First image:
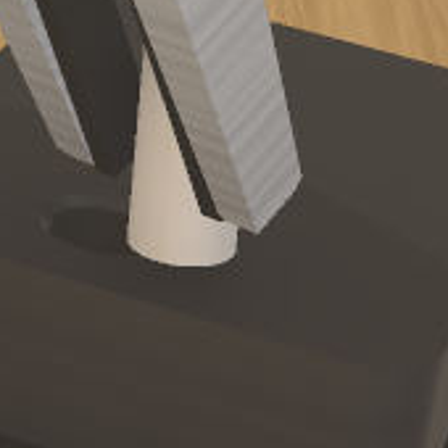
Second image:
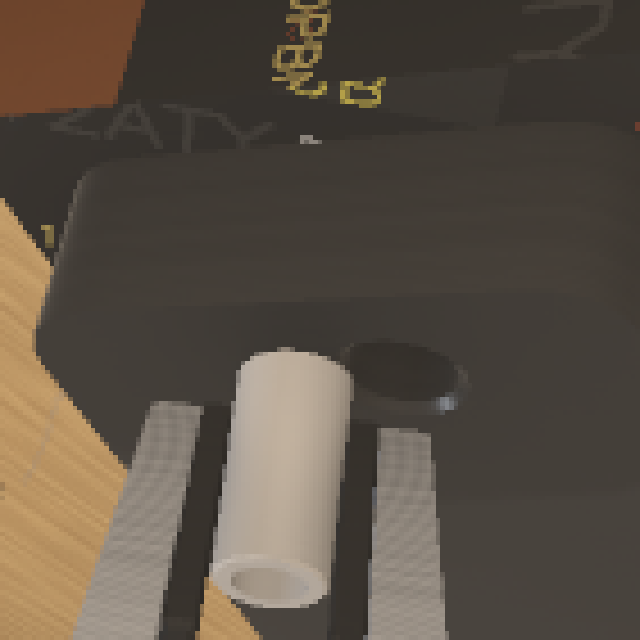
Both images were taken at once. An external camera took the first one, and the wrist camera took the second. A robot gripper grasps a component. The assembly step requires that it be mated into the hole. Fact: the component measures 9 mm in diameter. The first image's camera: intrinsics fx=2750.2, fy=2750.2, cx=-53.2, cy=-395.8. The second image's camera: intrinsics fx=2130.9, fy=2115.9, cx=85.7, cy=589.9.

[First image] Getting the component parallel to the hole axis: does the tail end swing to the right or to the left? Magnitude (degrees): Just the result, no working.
4° right
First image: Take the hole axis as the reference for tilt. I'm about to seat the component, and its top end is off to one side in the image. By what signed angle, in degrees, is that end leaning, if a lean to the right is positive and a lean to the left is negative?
-4°
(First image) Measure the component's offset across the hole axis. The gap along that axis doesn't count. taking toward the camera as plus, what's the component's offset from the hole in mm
+4 mm
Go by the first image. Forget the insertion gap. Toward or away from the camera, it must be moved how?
Away from the camera
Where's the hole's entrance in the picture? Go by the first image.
(103, 224)
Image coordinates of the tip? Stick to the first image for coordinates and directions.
(181, 243)
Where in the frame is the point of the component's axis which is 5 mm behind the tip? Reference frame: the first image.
(186, 186)
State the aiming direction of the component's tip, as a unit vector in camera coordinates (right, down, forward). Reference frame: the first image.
[-0.07, 0.98, 0.18]
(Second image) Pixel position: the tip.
(295, 380)
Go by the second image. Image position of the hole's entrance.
(399, 378)
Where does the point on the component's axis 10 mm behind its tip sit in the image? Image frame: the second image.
(281, 491)
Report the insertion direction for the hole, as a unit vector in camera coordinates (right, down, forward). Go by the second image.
[0.23, -0.89, 0.40]
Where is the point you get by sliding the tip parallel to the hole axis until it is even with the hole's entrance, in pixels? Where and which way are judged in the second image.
(299, 362)
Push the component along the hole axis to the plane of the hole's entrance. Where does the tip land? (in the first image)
(178, 262)
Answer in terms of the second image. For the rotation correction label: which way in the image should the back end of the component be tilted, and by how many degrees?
Left, 5°
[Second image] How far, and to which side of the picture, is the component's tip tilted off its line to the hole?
5° to the left
